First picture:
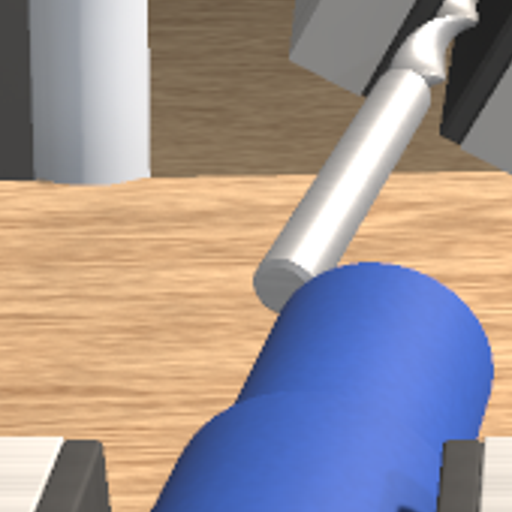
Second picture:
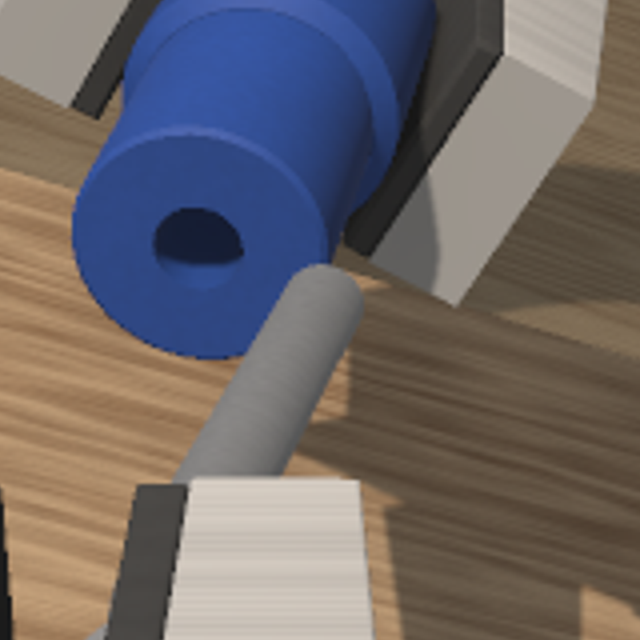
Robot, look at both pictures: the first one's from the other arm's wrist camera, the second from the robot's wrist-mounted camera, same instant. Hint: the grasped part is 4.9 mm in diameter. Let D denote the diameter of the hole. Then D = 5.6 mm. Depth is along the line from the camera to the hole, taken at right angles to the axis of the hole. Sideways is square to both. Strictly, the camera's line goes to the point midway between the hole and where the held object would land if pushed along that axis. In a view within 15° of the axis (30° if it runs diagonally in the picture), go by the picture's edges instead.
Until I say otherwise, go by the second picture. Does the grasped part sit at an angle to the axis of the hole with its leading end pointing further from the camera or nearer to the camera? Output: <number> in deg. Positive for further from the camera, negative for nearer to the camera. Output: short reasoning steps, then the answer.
Leading end at (325, 299)
20 mm back along its center line: (250, 436)
If it were straight, that would be at (266, 471)
The difference has a component of 25.6 px nearer to the camera
At about 15.82 px/mm, that's 25.6 / 15.82 = 1.6 mm
Its rear end leans asin(1.6 / 20) = 5° that way, so its leading end points further from the camera
=> 5
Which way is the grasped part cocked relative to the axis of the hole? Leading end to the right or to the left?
right
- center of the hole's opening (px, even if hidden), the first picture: (382, 360)
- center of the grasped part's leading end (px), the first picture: (283, 290)
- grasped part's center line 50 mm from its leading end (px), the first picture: (453, 13)
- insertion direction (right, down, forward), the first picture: [-0.11, 0.46, -0.88]
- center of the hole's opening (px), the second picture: (198, 248)
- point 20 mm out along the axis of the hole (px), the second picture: (124, 410)
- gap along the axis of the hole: 3.6 mm
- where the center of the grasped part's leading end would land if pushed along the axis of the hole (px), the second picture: (335, 272)
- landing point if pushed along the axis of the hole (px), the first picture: (271, 314)
